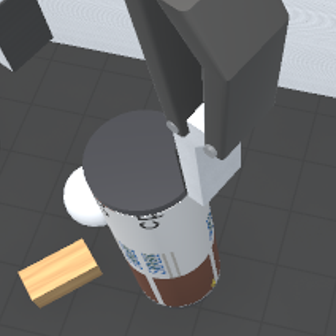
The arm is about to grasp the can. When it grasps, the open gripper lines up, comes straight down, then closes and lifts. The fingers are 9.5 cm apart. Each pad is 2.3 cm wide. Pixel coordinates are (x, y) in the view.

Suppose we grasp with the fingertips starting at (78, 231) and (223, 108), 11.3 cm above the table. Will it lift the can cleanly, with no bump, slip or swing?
Yes.
